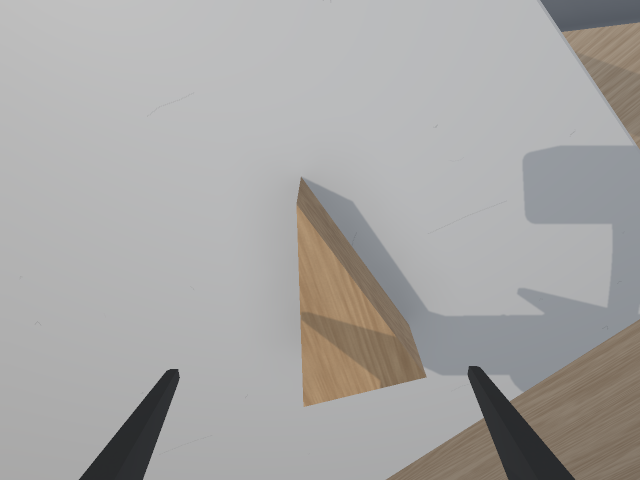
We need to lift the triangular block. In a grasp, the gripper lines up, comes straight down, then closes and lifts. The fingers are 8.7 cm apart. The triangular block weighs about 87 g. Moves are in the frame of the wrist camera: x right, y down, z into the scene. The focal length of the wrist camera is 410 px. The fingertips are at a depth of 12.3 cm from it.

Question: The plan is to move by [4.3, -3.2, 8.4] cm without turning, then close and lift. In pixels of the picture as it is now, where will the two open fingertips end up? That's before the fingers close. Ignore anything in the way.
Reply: [320, 255] and [492, 253]

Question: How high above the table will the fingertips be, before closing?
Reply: 1.4 cm

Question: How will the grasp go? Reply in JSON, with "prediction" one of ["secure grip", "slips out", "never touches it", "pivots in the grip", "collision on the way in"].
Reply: {"prediction": "collision on the way in"}

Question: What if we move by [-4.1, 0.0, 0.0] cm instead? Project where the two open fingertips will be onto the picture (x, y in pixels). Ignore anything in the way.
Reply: [41, 373] and [330, 370]

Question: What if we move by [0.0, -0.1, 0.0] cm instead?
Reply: [179, 369] and [468, 366]

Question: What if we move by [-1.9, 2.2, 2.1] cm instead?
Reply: [146, 417] and [393, 414]

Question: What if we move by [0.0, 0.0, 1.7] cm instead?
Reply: [196, 357] and [450, 354]
